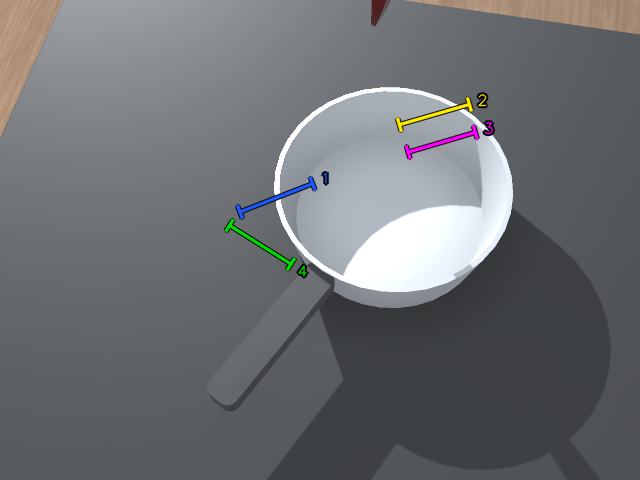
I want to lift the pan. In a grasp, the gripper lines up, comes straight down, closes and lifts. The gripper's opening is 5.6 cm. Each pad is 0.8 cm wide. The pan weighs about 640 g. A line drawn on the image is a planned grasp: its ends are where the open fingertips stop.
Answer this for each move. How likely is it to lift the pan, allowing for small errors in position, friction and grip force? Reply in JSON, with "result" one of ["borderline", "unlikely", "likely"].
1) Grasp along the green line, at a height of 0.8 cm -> {"result": "unlikely"}
